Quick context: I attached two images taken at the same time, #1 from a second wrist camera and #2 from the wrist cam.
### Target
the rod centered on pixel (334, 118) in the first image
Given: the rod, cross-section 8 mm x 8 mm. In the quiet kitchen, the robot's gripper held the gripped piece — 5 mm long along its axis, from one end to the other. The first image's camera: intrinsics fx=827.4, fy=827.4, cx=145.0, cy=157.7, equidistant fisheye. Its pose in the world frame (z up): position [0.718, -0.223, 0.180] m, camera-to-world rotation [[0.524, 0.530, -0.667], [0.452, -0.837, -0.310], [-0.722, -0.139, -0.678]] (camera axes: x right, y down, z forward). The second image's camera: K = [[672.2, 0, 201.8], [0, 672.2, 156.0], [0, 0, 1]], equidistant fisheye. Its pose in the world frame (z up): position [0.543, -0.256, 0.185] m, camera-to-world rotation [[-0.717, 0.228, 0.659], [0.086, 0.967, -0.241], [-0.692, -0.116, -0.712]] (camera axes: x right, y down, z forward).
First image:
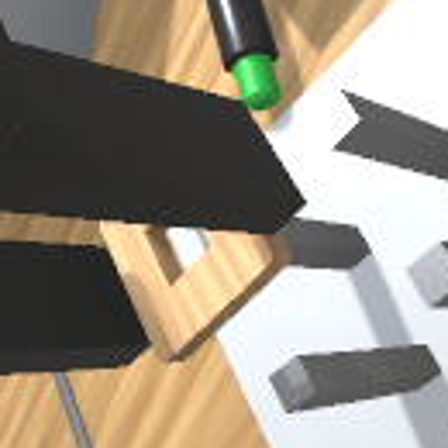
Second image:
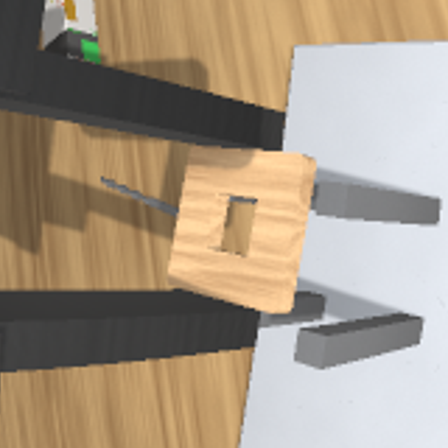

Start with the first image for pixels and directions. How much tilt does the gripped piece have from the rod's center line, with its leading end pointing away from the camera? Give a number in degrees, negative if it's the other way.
-3
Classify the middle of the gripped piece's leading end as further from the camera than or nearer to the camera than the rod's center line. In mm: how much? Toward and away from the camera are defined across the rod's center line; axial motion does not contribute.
Further, 11.1 mm
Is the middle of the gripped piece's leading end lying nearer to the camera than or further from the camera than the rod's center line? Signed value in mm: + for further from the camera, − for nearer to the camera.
11.1
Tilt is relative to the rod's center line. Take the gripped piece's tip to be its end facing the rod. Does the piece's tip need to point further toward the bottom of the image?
Yes
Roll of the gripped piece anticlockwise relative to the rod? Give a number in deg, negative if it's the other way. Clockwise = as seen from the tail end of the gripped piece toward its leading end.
1
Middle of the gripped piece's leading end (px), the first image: (196, 239)
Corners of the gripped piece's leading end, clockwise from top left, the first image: (211, 111), (295, 259), (181, 364), (117, 223)
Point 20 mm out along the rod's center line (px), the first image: (267, 97)
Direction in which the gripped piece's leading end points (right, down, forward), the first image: [0.76, 0.09, 0.64]
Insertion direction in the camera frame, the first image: [0.72, 0.14, 0.68]
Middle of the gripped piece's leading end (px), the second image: (245, 226)
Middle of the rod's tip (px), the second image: (309, 348)
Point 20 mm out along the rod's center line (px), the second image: (254, 358)
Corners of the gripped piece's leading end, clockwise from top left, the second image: (205, 149), (318, 158), (291, 314), (181, 285)
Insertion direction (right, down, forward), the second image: [0.69, 0.12, 0.71]
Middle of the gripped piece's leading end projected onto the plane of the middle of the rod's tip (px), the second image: (294, 229)
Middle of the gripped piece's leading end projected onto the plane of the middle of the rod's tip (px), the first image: (260, 246)
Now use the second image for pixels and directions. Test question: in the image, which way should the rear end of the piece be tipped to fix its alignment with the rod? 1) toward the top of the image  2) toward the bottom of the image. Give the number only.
2
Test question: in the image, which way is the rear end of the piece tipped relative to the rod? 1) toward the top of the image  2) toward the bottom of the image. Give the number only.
1
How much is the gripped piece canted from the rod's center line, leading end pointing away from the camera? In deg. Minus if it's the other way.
1
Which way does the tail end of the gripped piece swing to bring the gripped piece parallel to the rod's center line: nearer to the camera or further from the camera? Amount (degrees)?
Further, 1°
